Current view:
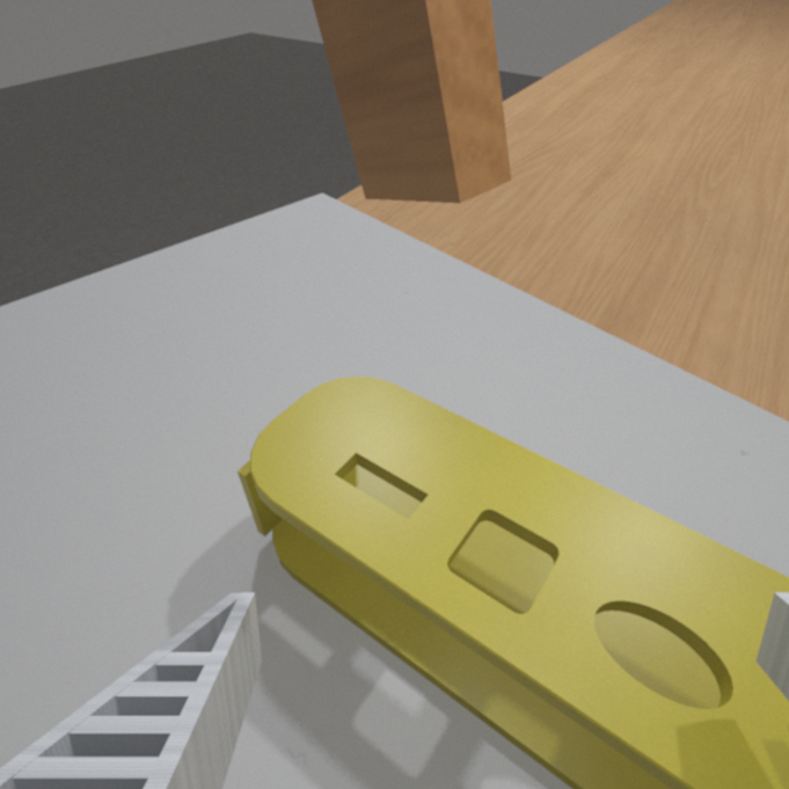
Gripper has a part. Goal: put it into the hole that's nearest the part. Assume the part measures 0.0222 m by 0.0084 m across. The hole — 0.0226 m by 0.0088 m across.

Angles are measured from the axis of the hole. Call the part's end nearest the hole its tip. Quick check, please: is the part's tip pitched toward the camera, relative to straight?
Yes
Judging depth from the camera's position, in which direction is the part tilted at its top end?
Away from the camera's position
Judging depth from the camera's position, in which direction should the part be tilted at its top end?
Toward the camera's position
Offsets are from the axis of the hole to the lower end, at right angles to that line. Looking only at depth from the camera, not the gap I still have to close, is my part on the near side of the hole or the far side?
It's on the near side.
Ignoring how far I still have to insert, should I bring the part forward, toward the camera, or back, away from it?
I should bring it back.
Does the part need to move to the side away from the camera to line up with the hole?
Yes
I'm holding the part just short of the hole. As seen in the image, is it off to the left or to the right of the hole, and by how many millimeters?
To the right, 7.9 mm
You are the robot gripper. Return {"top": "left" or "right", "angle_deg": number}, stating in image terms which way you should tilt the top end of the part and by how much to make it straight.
{"top": "right", "angle_deg": 15}
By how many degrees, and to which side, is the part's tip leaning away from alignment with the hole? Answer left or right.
15 degrees, right
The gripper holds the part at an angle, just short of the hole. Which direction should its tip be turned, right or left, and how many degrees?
Left, 15 degrees
